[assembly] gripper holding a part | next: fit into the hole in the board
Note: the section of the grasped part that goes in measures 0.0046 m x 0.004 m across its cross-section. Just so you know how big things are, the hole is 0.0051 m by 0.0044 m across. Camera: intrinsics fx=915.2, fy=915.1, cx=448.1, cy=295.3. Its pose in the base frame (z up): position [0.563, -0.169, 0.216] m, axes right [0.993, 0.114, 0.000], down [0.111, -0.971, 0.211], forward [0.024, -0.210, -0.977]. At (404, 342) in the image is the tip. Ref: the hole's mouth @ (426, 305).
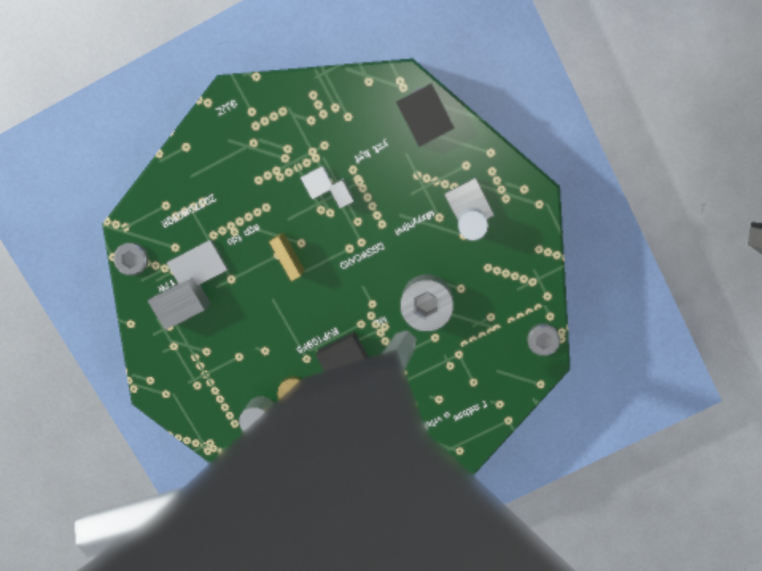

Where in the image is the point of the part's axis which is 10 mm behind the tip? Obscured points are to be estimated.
(399, 351)

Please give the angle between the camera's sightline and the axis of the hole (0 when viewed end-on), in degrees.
13

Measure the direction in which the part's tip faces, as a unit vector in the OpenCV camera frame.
[0.05, -0.12, 0.99]

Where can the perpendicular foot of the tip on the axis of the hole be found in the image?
(424, 324)

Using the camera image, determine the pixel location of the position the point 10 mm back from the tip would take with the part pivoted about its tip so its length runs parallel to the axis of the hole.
(402, 356)

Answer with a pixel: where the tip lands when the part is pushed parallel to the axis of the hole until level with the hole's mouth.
(408, 321)

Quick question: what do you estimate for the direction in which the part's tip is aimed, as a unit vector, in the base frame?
[0.06, -0.09, -0.99]

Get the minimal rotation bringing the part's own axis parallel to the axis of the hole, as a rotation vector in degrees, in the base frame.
[5, 4, 0]

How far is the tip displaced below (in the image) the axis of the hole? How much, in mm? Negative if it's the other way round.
3

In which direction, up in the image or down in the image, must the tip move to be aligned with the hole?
up

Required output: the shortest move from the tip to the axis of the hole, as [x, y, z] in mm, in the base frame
[3.3, 3.7, 0.0]

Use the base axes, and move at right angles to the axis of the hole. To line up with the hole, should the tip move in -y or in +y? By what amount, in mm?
4 mm +y

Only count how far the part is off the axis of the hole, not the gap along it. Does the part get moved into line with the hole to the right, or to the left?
right

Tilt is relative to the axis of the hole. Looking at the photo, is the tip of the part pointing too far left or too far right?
It's pointing too far right.

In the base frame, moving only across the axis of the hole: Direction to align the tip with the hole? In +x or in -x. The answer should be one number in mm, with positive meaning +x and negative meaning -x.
3

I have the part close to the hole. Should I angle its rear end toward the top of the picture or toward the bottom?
Bottom

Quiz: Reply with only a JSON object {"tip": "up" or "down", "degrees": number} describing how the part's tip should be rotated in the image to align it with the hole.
{"tip": "up", "degrees": 5}

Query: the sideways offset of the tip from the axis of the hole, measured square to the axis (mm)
5
